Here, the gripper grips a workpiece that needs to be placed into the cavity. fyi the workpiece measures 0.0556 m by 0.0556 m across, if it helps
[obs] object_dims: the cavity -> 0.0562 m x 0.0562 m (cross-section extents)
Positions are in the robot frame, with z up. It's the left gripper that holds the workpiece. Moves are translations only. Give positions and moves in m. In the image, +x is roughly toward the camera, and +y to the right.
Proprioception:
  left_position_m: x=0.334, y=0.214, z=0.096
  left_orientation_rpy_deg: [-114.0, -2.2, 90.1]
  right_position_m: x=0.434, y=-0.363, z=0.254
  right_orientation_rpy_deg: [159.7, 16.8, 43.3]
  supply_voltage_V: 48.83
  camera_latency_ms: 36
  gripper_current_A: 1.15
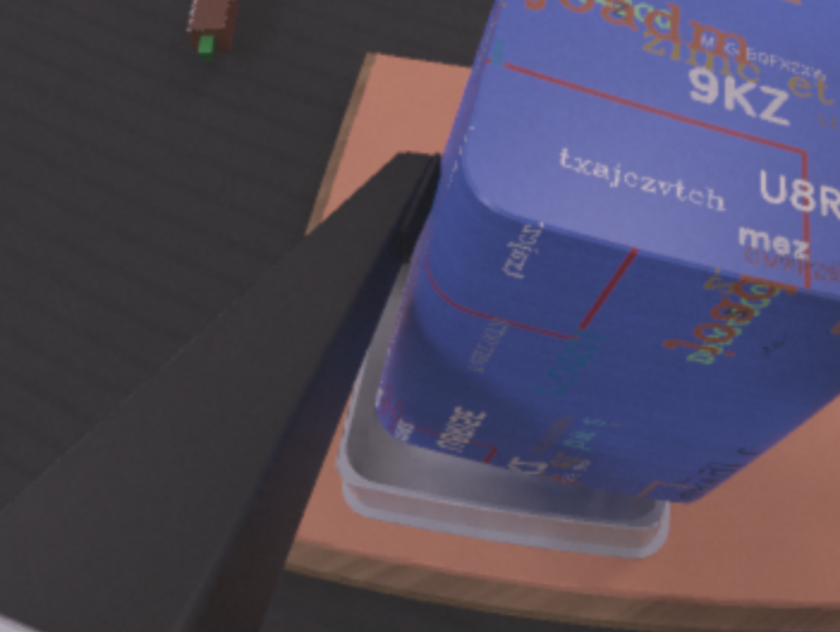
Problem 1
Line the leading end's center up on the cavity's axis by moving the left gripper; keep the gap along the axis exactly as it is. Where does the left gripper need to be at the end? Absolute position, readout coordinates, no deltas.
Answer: x=0.334, y=0.205, z=0.096
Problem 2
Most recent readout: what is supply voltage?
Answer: 48.83 V
